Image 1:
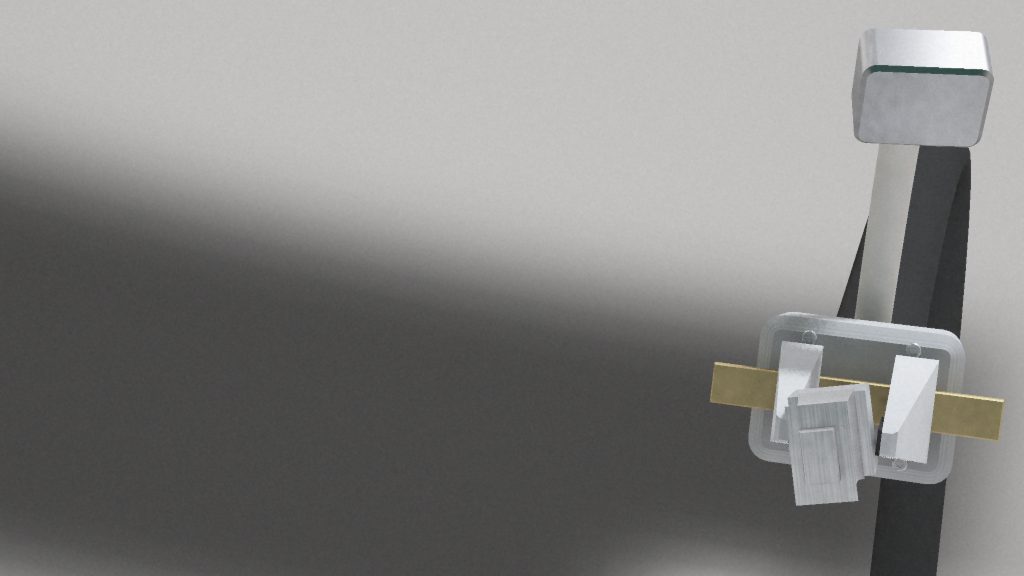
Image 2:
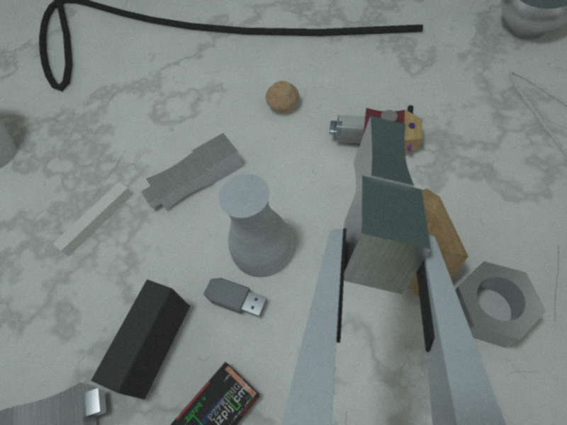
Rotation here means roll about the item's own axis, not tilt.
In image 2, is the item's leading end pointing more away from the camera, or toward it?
Away

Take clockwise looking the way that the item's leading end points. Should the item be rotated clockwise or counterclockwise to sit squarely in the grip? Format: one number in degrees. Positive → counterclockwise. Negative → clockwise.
13.2

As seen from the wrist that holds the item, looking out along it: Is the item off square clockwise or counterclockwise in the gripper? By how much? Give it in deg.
13.2° clockwise
